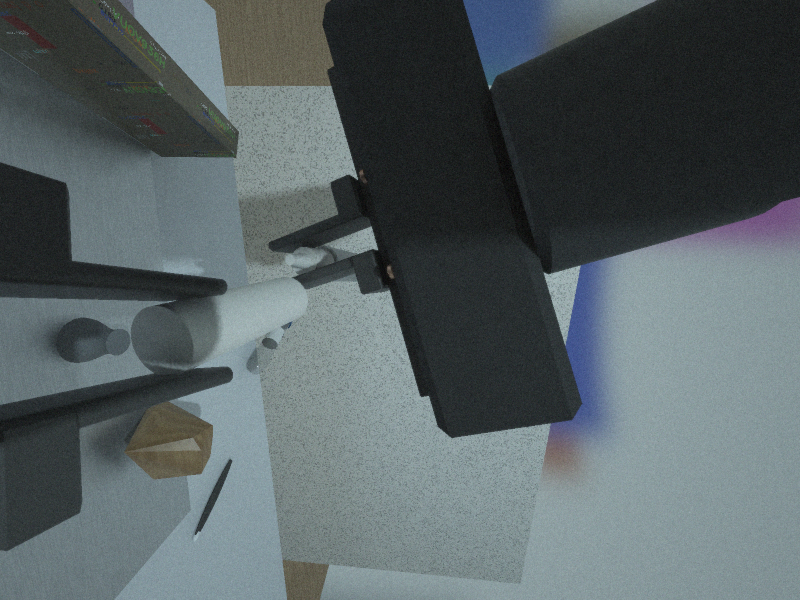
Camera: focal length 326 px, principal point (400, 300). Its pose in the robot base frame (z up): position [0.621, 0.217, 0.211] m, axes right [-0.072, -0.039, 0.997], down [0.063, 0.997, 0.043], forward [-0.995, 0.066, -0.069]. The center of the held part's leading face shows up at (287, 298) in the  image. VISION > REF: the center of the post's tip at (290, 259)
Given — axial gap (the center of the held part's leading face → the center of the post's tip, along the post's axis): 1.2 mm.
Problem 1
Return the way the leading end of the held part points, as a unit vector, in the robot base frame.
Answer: [-0.98, -0.13, 0.13]
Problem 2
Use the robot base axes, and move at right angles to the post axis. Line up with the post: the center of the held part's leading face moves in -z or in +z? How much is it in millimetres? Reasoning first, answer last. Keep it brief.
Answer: Move down in the image ≈ -15.0 mm, along [0.00, 1.00, 0.03]
Move away from the camera ≈ -0.3 mm, along [-0.13, 0.03, -0.99]
z: -15.0 × 0.03 + -0.3 × -0.99 = -0.2 mm
Answer: -z, 0.2 mm
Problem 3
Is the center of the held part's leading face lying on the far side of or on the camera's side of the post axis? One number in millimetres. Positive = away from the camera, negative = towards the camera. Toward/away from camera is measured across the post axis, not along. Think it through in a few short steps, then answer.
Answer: Leading end at (287, 298), post at (290, 259)
Gap along the axis ≈ 1.2 mm
Pushed straight on, it lands at (289, 298)
Its miss has a component of 0.8 px away from the camera
Scale that way ≈ 2.35 px/mm
Offset = 0.8 / 2.35 = 0.3 mm
Answer: 0.3
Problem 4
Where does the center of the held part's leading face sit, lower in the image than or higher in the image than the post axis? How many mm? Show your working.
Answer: Leading end at (287, 298), post at (290, 259)
Gap along the axis ≈ 1.2 mm
Pushed straight on, it lands at (289, 298)
Its miss has a component of 38.8 px down in the image
Scale that way ≈ 2.59 px/mm
Offset = 38.8 / 2.59 = 15.0 mm
Answer: Lower, 15.0 mm
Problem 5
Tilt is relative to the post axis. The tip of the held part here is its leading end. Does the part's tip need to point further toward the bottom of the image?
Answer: Yes
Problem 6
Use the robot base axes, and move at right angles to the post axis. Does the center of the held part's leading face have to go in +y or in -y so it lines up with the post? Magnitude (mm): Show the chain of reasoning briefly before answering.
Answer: Move down in the image ≈ -15.0 mm, along [0.00, 1.00, 0.03]
Move away from the camera ≈ -0.3 mm, along [-0.13, 0.03, -0.99]
y: -15.0 × 1.0 + -0.3 × 0.03 = -15.0 mm
Answer: -y, 15.0 mm
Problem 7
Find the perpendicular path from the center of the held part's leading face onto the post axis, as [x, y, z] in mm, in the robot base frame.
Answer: [0.0, -15.0, -0.1]
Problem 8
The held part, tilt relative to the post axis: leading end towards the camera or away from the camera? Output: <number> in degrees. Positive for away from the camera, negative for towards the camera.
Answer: 0
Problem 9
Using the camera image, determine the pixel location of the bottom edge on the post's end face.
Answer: (290, 264)
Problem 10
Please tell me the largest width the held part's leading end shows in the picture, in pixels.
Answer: 44 px
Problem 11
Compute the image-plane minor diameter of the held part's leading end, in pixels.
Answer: 38 px
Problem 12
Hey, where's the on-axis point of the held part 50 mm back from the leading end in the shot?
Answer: (175, 337)
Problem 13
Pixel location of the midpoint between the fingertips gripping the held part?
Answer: (198, 332)
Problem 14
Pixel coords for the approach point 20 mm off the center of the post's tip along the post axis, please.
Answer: (257, 255)
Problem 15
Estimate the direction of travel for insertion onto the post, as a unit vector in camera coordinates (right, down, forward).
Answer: [0.20, -0.06, 0.98]
